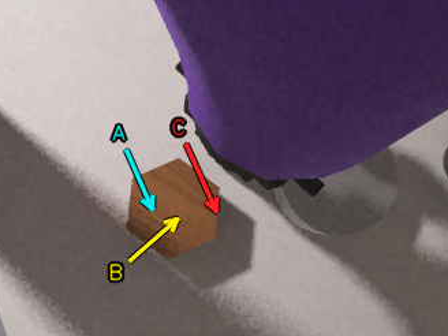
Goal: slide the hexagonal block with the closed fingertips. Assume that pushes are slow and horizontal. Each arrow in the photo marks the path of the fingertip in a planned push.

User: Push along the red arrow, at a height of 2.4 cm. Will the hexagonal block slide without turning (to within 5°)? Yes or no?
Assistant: No
